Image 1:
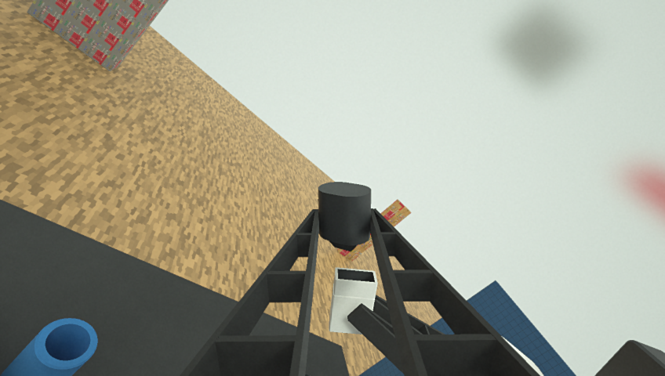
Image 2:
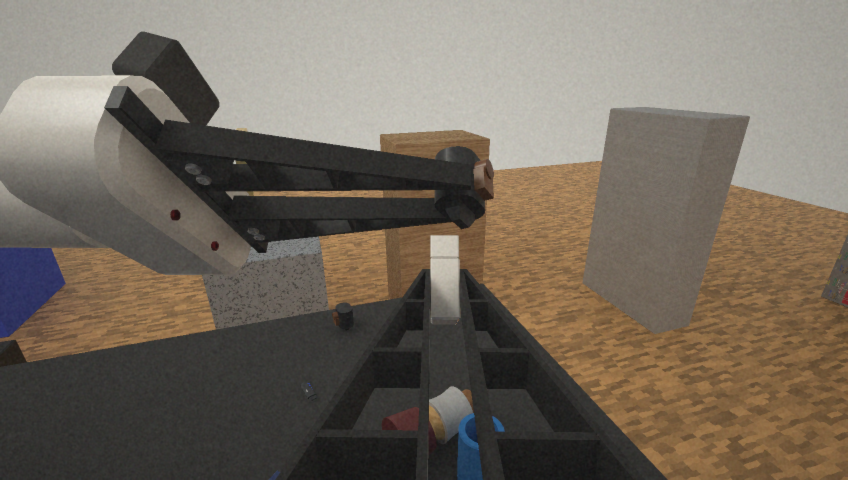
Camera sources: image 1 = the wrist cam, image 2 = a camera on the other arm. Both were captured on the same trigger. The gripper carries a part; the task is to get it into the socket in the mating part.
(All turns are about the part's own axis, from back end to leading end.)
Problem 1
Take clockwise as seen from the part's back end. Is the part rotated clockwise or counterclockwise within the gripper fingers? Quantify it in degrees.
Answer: 29.4° clockwise
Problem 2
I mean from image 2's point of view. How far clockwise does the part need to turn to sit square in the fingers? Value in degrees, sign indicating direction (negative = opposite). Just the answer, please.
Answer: 29.4
